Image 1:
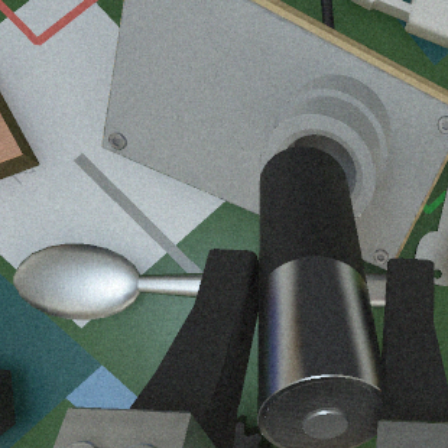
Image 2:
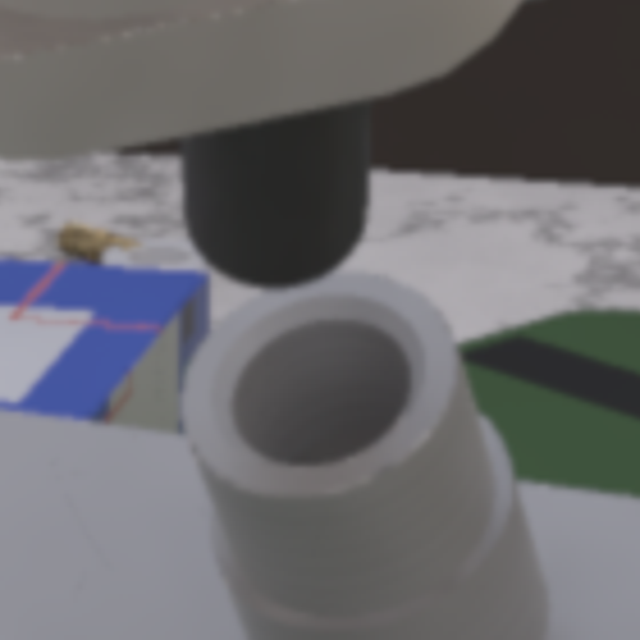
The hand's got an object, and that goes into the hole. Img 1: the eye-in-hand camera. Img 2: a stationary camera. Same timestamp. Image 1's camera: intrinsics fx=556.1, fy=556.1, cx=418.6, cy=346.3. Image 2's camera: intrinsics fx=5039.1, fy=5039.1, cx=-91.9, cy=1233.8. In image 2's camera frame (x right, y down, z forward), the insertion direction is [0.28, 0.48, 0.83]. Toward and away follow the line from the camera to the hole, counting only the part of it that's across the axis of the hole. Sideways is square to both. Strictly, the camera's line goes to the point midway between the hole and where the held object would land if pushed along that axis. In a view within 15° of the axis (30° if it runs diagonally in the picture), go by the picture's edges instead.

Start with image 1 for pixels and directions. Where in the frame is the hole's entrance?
x=317, y=175
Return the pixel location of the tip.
x=304, y=186
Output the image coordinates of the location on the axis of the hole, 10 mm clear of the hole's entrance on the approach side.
x=311, y=187
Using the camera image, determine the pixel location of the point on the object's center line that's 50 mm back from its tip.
x=317, y=331
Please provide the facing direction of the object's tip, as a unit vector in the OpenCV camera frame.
[-0.19, -0.72, 0.67]
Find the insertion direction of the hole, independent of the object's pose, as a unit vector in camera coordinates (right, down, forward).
[0.01, -0.57, 0.82]
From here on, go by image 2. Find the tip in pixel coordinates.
x=276, y=209
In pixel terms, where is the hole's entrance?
x=317, y=381
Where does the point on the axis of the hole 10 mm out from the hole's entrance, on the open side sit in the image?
x=298, y=327
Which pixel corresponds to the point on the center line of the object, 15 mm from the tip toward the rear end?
x=275, y=139
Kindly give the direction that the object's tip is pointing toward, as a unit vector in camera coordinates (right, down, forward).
[0.07, 0.32, 0.94]
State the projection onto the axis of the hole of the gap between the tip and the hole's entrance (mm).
24.2 mm
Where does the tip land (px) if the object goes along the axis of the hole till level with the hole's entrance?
x=322, y=344
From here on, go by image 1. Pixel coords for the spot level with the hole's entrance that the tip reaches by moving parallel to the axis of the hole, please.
x=319, y=157
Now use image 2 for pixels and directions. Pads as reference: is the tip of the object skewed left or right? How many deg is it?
Left, 11°
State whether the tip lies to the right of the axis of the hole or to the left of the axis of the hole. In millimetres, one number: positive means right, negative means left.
1.9
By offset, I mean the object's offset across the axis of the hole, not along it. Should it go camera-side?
Yes.
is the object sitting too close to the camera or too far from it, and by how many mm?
too far from the camera, 5.0 mm
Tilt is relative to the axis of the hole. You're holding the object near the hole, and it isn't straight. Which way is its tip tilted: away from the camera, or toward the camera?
away
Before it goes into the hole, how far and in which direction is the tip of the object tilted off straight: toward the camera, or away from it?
14° away from the camera
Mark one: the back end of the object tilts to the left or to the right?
right
